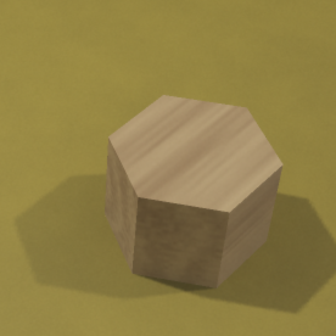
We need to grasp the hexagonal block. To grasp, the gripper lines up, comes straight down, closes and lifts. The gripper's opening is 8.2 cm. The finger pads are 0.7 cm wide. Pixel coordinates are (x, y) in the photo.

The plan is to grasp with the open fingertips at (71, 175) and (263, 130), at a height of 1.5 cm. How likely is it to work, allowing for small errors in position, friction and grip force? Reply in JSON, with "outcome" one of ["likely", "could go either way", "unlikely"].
{"outcome": "unlikely"}
